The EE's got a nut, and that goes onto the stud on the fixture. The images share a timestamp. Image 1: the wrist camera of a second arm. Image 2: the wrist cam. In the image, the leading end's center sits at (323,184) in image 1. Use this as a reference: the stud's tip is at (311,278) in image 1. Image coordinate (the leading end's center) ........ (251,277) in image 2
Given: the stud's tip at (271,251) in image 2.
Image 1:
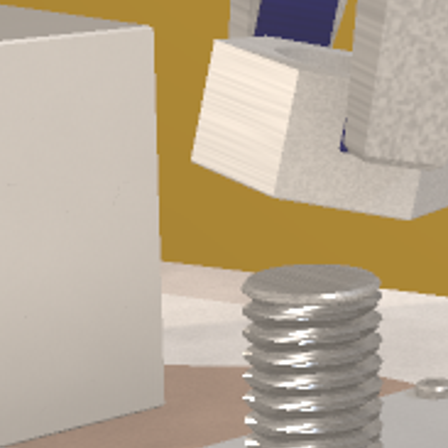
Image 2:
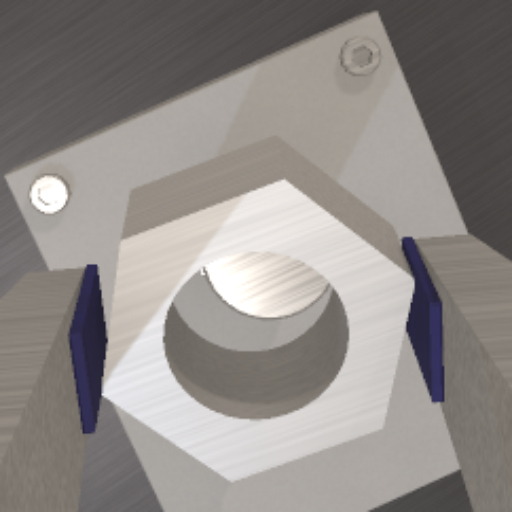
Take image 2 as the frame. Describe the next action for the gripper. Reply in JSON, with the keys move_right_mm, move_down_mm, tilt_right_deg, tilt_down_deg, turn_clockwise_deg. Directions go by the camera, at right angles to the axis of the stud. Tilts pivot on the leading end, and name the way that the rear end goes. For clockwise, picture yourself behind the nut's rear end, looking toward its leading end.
{"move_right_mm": 3.9, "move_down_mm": -0.7, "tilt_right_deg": 3, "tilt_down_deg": -12, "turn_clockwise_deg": 0}
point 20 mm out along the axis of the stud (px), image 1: (309,138)
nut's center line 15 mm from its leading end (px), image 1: (345,78)
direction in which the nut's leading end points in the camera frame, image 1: [-0.21, 0.97, 0.13]
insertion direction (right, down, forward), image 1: [0.00, 0.99, 0.17]
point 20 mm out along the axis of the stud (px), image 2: (287,279)
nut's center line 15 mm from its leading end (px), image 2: (255,329)
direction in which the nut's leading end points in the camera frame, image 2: [-0.04, -0.34, 0.94]
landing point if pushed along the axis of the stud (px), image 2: (242,257)
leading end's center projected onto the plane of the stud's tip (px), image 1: (324,284)
